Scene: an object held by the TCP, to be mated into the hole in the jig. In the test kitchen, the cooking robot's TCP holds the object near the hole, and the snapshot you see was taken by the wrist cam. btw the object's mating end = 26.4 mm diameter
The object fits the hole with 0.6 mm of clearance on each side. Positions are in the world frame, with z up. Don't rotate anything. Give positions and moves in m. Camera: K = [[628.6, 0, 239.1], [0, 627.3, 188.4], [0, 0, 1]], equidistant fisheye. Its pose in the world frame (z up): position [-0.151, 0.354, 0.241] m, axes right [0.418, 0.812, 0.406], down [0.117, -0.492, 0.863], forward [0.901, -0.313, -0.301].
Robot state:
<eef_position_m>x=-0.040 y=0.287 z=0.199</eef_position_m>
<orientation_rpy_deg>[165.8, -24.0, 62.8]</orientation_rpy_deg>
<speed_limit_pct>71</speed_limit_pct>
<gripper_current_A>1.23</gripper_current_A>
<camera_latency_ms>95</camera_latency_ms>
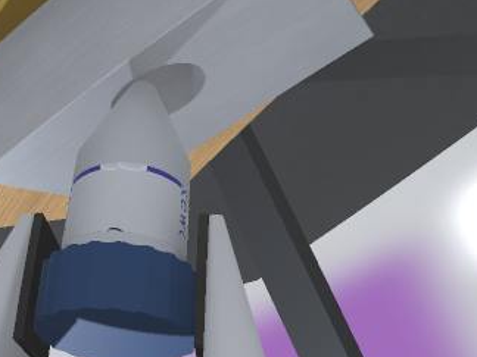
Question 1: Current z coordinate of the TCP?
0.199 m
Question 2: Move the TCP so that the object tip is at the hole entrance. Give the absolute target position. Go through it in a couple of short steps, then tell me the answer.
Now at x=-0.040 y=0.287 z=0.199
Move by x=0.012 y=-0.001 z=-0.003
x: -0.040 + 0.012 = -0.028
y: 0.287 - 0.001 = 0.286
z: 0.199 - 0.003 = 0.196
Answer: x=-0.028 y=0.286 z=0.196
